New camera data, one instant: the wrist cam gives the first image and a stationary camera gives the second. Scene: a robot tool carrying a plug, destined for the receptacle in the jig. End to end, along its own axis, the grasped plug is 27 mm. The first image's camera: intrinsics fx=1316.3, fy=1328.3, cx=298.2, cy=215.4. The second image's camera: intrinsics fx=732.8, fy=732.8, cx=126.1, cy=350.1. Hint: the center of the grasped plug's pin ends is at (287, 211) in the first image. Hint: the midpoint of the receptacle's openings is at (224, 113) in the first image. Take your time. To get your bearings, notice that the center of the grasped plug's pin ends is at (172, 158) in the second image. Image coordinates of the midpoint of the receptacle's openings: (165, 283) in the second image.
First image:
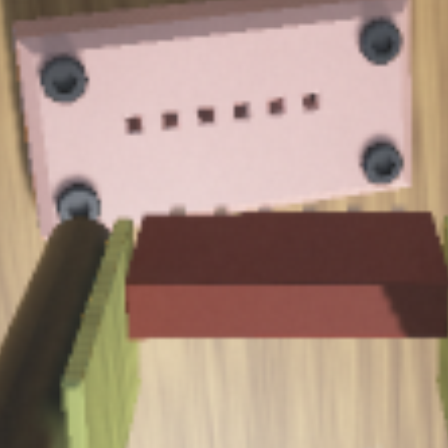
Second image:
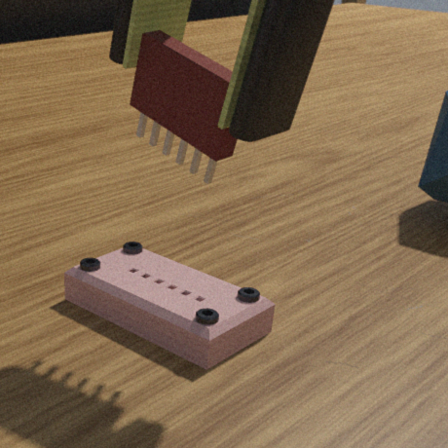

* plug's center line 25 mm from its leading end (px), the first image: (288, 303)
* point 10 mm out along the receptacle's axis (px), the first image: (239, 136)
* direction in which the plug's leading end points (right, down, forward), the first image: [-0.01, -0.36, 0.93]
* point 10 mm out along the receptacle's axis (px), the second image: (166, 251)
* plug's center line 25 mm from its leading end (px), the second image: (194, 64)
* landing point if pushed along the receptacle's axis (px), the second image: (165, 284)
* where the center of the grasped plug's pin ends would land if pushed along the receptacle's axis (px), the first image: (222, 112)
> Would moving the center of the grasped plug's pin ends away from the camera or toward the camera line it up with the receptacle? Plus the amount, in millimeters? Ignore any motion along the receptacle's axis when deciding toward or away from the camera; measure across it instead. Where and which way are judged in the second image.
0 mm
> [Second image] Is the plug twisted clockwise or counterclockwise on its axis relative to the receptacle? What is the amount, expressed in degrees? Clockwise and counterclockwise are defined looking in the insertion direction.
clockwise, 3 degrees
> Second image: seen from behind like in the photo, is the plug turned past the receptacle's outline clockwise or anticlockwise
clockwise
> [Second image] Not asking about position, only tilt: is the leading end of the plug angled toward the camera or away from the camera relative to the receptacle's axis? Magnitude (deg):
away, 12 degrees
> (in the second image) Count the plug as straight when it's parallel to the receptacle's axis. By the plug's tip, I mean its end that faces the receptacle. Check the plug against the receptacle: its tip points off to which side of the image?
Left
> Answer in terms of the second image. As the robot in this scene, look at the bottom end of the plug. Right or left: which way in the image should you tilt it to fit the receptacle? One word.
right
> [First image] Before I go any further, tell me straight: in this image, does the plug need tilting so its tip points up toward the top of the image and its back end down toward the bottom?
Yes
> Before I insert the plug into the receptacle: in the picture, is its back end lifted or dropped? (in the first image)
Lifted
